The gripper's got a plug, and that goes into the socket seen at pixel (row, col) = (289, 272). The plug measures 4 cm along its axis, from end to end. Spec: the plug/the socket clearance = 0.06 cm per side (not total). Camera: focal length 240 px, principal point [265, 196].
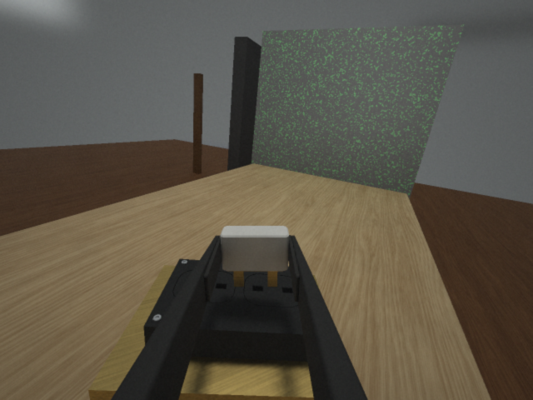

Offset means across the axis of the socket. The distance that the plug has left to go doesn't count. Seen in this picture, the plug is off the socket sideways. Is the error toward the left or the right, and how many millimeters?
Toward the left, 12 mm

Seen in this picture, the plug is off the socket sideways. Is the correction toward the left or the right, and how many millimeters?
Toward the right, 12 mm

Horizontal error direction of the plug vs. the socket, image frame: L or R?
L

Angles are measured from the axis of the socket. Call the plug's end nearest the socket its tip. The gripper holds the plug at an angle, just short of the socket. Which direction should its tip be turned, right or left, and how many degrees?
Left, 6 degrees

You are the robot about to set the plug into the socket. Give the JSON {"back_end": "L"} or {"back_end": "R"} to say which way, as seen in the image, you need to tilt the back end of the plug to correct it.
{"back_end": "R"}

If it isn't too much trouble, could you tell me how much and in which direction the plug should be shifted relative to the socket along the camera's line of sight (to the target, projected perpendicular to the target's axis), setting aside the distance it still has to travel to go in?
14 mm away from the camera
